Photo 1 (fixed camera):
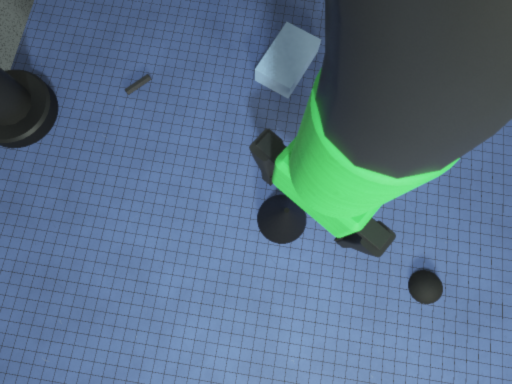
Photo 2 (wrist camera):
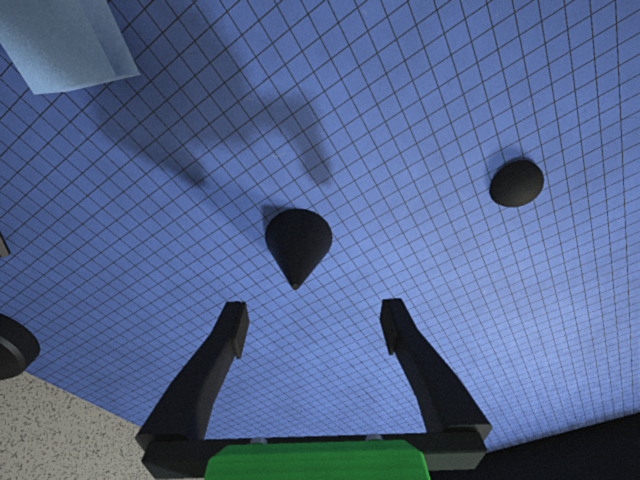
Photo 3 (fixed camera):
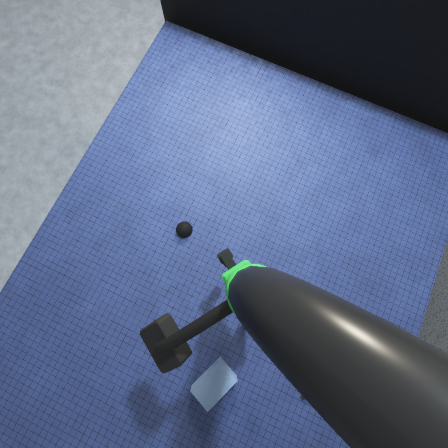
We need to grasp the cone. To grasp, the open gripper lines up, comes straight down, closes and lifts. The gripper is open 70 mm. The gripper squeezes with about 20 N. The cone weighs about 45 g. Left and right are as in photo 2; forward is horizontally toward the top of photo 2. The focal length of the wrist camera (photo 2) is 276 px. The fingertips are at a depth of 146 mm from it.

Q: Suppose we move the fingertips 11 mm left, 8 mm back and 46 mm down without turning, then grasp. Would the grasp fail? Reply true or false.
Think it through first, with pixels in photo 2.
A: Open fingertips: (246, 269) and (348, 268)
Their height above the table: 41 mm
Way in: clear.
The fingers overlap it by 17 mm from their tips.
Width at the pads: 18 mm
Once gripped, the pads press on it about 25° from head-on.
Weight: about 45 g
Center of mass: (298, 250), 1 mm horizontally from the middle of where it's gripped
The pads can hold that.
Answer: false

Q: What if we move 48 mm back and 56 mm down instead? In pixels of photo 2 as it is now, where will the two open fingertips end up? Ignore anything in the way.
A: (270, 302) and (358, 300)

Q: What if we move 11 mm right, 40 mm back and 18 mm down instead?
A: (278, 334) and (383, 331)

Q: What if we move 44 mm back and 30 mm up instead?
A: (248, 415) and (383, 411)
